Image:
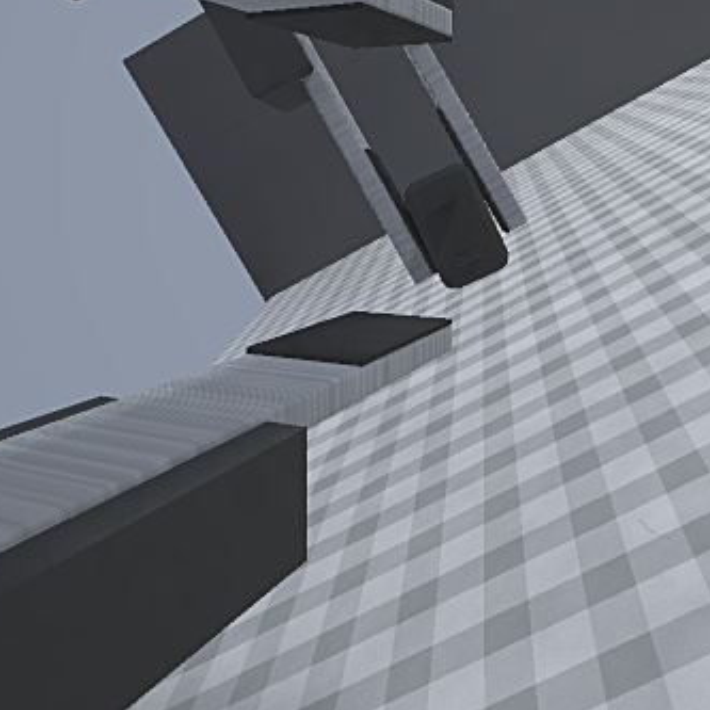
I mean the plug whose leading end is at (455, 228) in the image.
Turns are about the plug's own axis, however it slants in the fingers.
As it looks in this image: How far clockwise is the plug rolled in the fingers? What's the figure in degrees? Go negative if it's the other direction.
5
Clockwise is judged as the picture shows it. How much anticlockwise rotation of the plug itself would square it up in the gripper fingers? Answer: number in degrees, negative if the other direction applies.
5
